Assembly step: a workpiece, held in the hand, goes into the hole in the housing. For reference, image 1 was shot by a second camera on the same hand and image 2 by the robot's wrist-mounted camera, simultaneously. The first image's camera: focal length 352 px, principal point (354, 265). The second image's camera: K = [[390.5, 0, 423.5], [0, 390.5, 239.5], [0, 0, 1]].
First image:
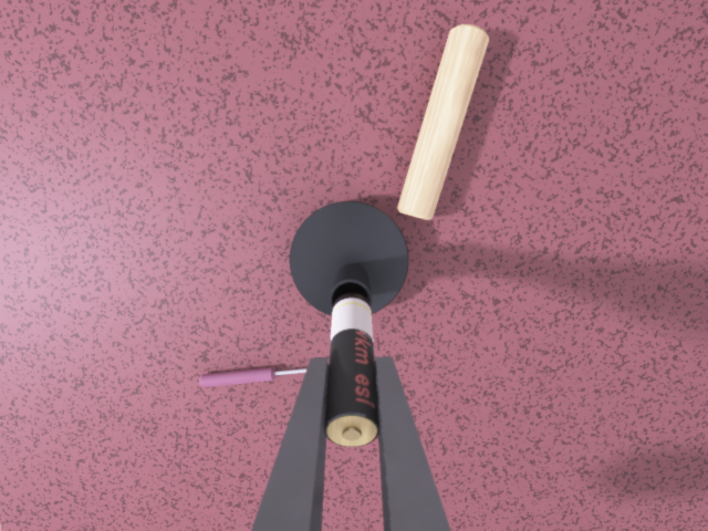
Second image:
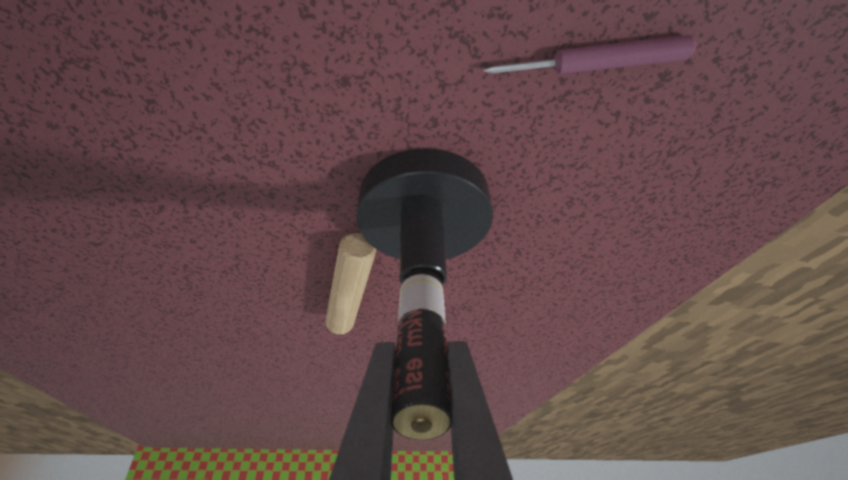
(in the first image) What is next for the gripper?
Tilt the workpiece's tail end 20 degrees towards the camera, pivoting on its tip. Shift the workpiece 0.9 mm left and 2.4 mm towards the camera. Then push it straight in.
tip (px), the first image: (351, 308)
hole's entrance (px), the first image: (350, 300)
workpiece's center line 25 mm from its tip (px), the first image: (351, 344)
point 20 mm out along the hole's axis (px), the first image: (349, 313)
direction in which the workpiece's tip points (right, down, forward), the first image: [-0.01, -0.52, 0.85]
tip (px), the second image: (421, 285)
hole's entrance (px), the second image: (423, 279)
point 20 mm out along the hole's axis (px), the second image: (424, 319)
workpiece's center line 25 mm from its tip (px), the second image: (421, 326)
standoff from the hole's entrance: 4.9 mm
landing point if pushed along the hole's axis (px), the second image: (421, 276)
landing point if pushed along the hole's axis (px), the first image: (352, 305)
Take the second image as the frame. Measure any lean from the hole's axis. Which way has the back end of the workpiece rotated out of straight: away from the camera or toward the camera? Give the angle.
Toward the camera, 20°
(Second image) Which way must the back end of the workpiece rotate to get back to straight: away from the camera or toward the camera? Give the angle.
Away from the camera, 20°
